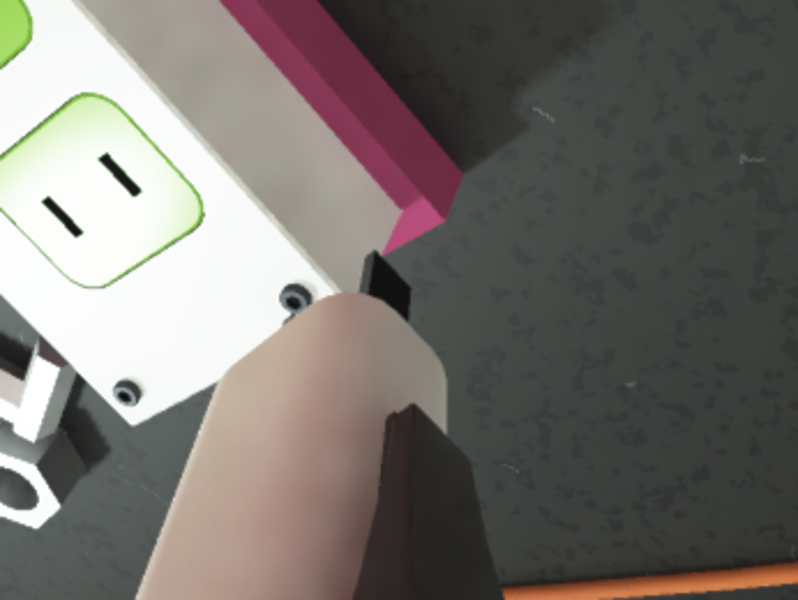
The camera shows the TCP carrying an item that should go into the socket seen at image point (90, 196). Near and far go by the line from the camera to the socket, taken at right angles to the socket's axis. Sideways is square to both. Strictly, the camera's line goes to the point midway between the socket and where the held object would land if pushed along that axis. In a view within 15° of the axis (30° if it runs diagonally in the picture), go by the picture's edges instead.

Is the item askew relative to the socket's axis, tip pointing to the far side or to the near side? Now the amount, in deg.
16° to the far side
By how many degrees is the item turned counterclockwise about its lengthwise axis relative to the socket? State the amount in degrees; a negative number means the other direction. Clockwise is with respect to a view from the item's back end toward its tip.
2
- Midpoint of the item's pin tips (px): [347, 302]
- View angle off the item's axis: 30°
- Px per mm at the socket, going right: 7.8
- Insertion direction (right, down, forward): [0.25, -0.43, 0.87]
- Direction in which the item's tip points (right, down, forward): [0.03, -0.27, 0.96]
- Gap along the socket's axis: 8 mm
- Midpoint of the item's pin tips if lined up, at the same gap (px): [55, 234]
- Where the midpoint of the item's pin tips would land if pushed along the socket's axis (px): [368, 258]
